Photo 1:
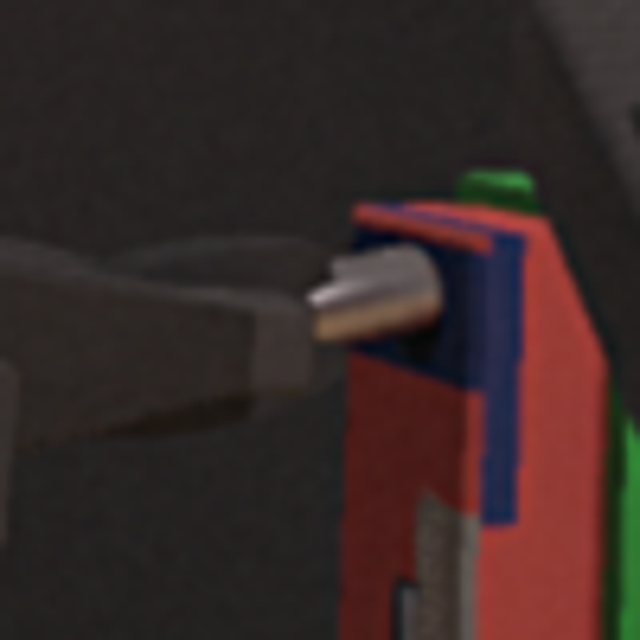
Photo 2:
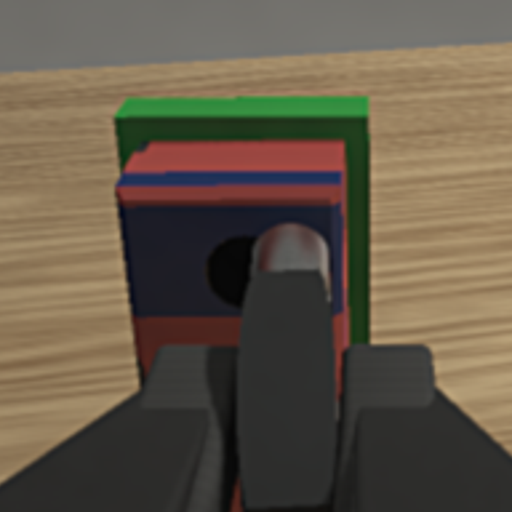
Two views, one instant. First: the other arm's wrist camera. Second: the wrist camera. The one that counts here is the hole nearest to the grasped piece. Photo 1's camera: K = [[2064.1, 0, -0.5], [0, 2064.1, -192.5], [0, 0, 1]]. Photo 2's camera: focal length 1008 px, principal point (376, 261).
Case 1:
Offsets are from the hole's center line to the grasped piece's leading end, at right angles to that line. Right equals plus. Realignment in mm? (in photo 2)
-4.0 mm
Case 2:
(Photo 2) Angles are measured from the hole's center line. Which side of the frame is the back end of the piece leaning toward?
Right
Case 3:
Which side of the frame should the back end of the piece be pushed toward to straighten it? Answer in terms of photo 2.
Left
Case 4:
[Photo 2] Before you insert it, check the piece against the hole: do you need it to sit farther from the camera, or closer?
Farther
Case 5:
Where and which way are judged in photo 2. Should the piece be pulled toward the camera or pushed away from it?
pushed
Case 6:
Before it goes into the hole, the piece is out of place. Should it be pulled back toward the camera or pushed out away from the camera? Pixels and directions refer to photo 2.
Pushed out
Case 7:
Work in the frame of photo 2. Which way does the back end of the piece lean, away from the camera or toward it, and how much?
Away from the camera, 8 degrees.
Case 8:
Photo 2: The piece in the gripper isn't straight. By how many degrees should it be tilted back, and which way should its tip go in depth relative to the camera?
8°, tip away from the camera
